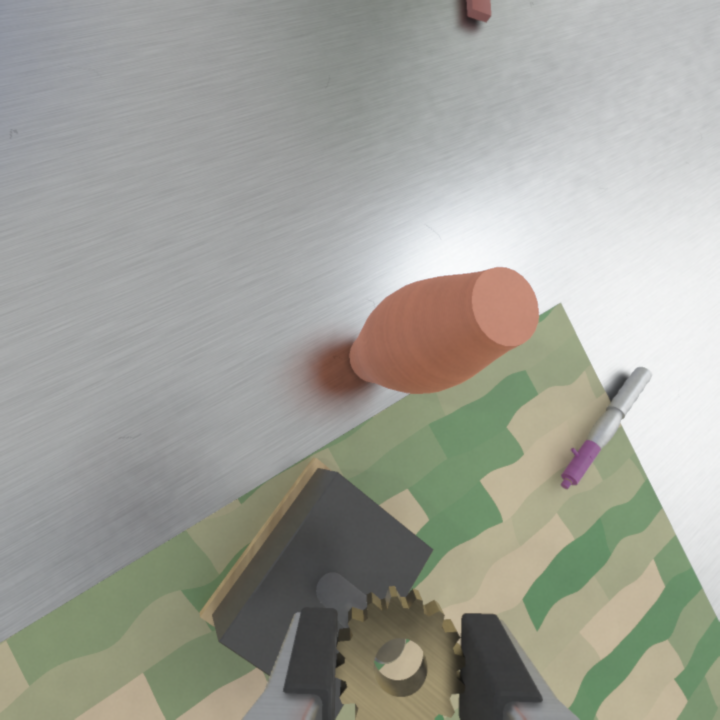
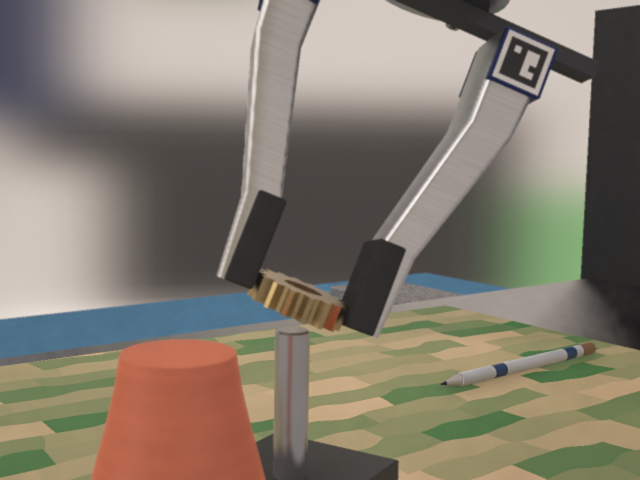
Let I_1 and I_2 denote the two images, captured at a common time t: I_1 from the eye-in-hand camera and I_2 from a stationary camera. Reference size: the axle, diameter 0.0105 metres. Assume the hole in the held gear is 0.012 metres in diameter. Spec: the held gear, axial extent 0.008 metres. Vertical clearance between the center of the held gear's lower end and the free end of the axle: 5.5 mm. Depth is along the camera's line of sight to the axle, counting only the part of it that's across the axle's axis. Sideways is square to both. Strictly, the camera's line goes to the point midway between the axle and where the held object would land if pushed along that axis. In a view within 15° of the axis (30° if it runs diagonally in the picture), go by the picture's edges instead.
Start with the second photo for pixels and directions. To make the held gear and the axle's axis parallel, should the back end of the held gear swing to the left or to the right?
left
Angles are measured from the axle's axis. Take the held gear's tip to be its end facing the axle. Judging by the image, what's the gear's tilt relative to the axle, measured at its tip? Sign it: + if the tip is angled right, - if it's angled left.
-21.3°
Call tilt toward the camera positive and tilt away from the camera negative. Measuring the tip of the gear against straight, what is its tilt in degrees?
+1.6°
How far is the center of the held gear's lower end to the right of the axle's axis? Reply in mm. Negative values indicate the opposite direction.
0.3
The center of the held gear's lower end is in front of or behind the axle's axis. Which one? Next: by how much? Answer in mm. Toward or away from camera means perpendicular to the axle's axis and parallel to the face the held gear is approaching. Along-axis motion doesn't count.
0.2 mm behind
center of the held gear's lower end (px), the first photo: (397, 652)
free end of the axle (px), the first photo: (388, 642)
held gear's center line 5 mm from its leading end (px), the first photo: (399, 662)
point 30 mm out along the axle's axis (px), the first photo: (456, 705)
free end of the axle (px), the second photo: (292, 329)
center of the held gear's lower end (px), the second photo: (293, 311)
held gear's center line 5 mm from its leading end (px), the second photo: (300, 295)
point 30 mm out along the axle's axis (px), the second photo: (293, 228)
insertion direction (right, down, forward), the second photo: [-0.02, 0.99, 0.12]
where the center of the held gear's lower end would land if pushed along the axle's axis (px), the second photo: (293, 329)
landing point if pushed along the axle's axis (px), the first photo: (387, 643)
